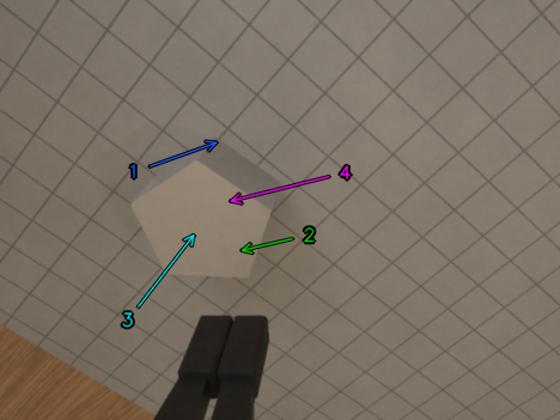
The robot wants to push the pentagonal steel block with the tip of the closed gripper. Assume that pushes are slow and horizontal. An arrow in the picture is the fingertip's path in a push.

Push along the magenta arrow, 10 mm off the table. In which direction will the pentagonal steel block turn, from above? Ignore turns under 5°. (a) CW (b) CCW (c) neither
c

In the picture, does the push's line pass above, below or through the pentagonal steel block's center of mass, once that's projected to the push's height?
Through it

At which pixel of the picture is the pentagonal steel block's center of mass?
[211, 211]

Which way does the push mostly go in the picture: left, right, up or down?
left

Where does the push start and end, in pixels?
From [329, 176] to [231, 201]
